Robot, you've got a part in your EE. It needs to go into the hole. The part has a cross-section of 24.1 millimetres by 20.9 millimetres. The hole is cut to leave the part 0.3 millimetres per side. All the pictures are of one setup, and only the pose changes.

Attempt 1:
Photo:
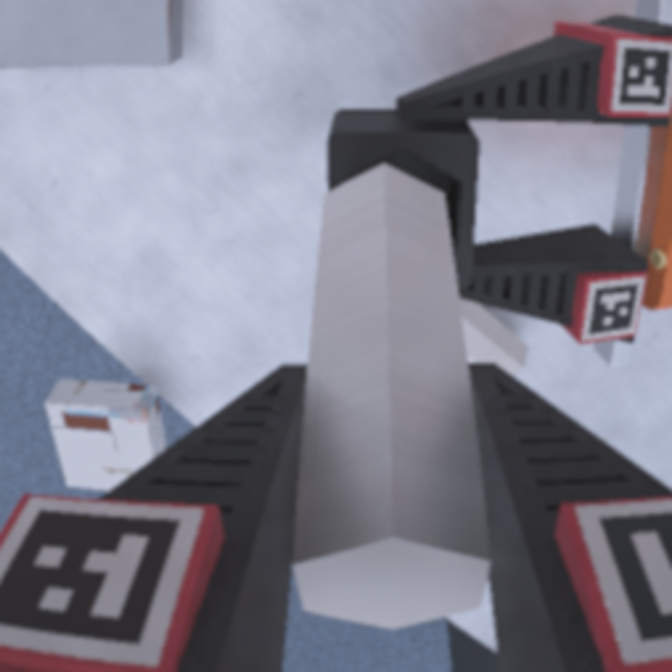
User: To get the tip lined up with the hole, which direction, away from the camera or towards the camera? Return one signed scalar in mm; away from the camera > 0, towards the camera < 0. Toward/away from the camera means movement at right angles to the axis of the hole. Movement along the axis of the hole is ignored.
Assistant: 2
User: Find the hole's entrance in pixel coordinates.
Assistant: (402, 213)
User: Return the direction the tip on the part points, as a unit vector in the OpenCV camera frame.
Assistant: [-0.03, -0.67, 0.74]

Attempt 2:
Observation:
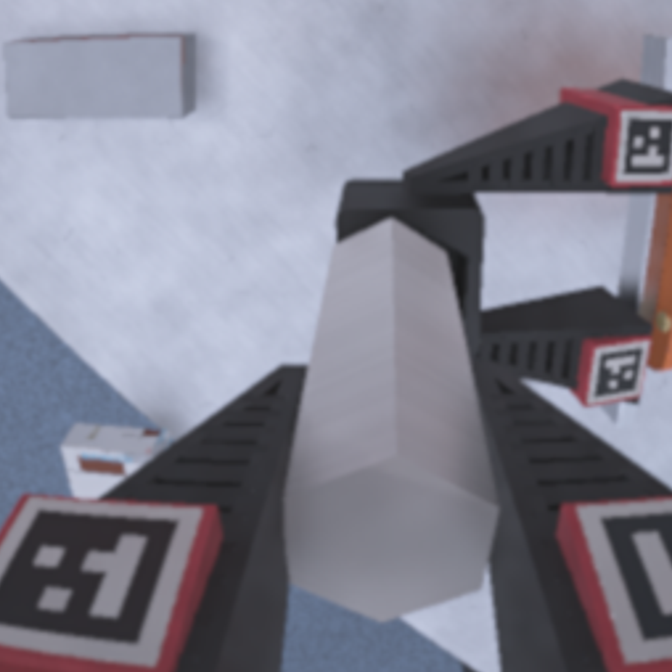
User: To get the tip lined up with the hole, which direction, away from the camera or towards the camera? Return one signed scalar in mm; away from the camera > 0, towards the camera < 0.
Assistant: 4
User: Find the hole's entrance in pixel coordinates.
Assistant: (410, 287)
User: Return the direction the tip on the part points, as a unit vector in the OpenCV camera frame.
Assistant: [-0.01, -0.43, 0.90]

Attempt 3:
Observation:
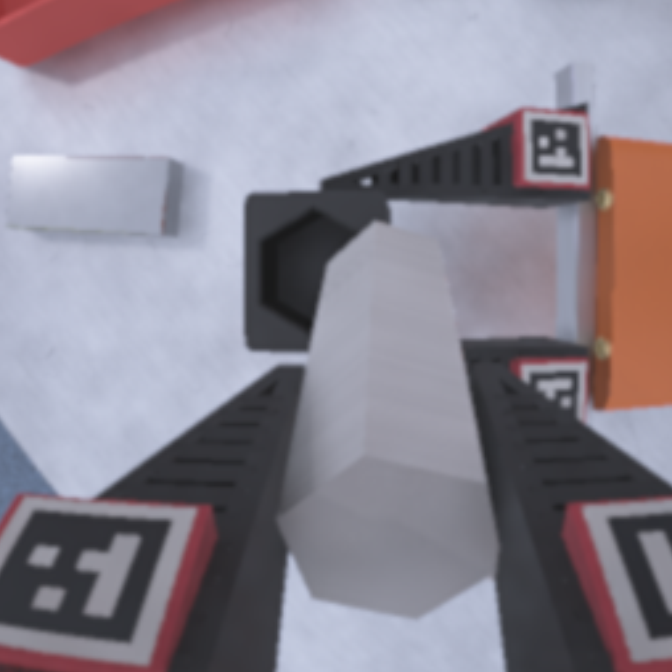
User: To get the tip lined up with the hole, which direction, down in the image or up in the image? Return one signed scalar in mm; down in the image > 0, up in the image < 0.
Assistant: -2
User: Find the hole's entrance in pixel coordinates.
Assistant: (313, 272)
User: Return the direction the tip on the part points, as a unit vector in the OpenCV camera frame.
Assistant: [-0.01, -0.43, 0.90]

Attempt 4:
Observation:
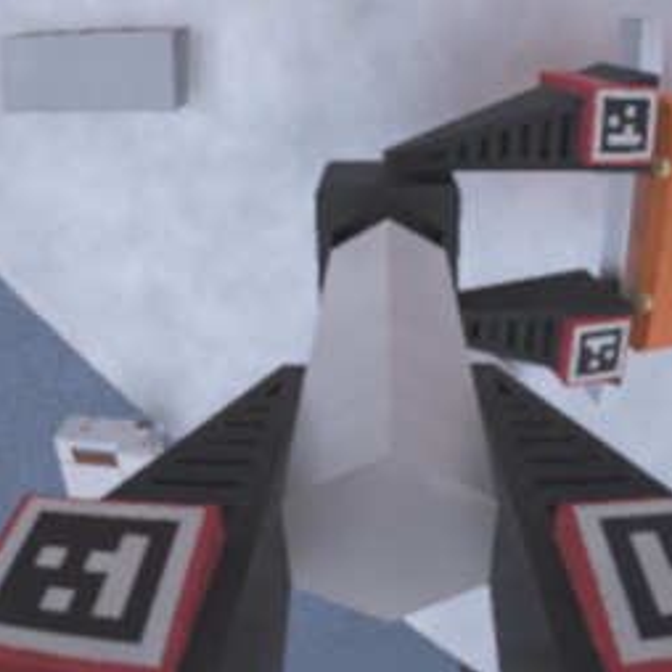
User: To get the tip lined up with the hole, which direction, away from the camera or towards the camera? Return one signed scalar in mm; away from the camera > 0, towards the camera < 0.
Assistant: 0
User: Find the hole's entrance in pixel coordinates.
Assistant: (388, 263)
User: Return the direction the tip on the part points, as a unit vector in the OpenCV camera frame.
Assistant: [-0.01, -0.43, 0.90]

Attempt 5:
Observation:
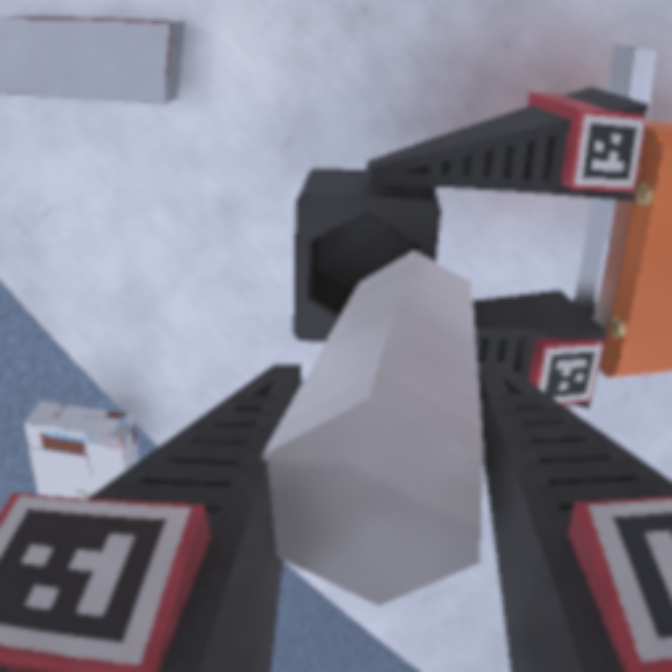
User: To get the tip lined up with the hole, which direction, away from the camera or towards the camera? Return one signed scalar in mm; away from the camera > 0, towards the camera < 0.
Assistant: -4
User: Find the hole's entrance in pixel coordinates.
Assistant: (364, 274)
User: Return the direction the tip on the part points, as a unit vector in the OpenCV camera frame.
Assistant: [0.08, -0.28, 0.96]

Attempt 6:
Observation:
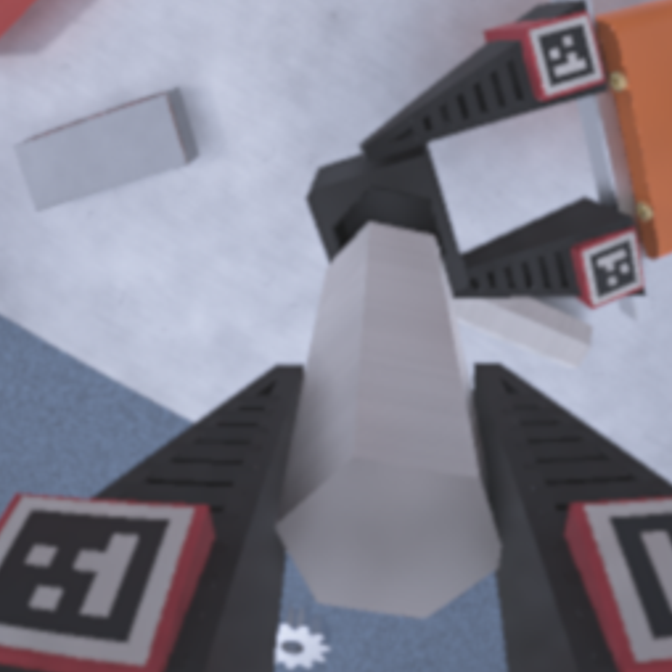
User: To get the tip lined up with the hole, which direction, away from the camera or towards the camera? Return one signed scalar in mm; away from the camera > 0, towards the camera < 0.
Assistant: 0
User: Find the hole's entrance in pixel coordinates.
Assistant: (388, 240)
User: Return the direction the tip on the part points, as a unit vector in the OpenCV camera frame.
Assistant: [-0.01, -0.43, 0.90]

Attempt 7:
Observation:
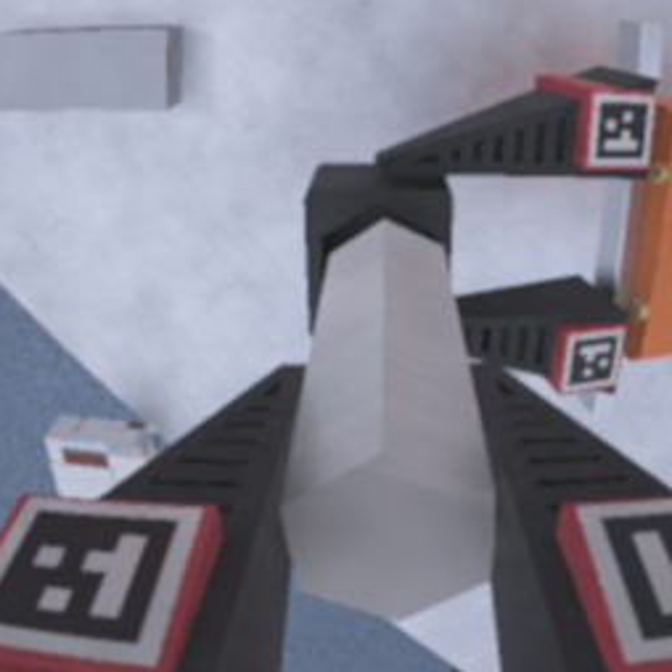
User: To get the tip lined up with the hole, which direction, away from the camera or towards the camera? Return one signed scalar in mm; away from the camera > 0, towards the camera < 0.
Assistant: 0
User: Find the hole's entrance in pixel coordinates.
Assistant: (378, 268)
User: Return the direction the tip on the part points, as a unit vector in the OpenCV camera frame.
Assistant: [-0.01, -0.43, 0.90]

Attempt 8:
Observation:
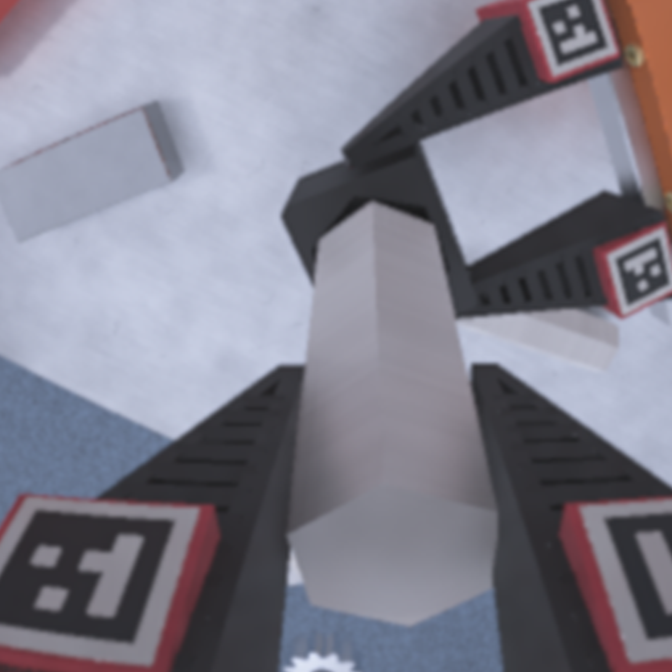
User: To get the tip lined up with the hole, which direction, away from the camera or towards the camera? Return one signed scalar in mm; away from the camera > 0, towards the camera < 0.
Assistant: 0
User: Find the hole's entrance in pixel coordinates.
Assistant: (380, 259)
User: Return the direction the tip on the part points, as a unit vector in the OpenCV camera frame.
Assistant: [-0.05, -0.51, 0.86]
